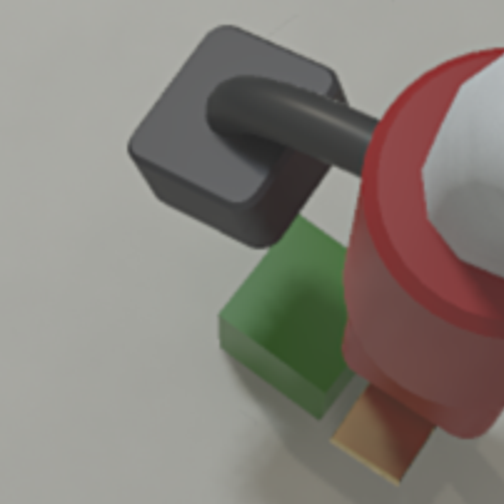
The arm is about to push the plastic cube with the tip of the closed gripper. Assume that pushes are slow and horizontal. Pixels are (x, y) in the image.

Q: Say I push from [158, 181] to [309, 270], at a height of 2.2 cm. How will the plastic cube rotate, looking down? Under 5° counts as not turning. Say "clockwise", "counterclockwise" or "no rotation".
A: clockwise
